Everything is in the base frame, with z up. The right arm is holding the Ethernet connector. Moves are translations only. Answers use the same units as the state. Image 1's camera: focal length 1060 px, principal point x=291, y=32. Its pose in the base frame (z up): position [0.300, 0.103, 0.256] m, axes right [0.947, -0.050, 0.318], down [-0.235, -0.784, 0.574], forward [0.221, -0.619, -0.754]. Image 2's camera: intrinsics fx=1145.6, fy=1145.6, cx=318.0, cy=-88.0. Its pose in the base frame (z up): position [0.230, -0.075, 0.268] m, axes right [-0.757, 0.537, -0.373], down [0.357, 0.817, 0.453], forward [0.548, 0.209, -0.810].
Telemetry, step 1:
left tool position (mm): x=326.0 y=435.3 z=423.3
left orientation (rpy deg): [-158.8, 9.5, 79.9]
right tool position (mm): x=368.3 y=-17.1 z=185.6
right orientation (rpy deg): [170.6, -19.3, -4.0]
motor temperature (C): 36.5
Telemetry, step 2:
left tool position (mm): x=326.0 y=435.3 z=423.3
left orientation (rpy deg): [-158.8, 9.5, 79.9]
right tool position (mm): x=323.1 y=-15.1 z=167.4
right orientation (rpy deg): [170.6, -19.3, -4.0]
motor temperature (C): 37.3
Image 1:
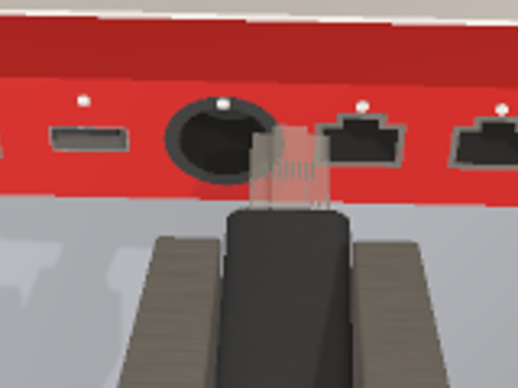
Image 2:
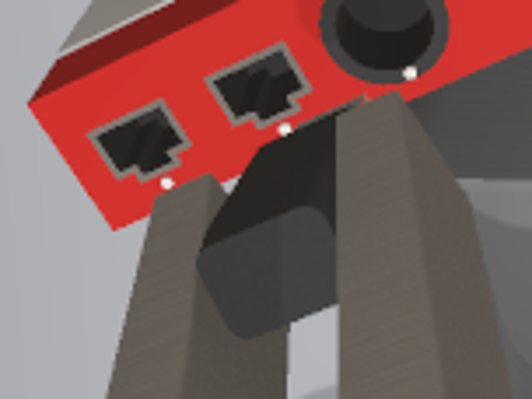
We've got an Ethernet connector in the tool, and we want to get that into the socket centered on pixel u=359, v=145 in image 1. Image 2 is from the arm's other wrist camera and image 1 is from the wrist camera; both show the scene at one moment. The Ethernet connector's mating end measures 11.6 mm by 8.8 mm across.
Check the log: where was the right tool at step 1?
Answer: x=368.3 y=-17.1 z=185.6

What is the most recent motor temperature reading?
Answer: 37.3 C

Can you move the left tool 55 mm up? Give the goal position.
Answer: x=326.0 y=435.3 z=478.3
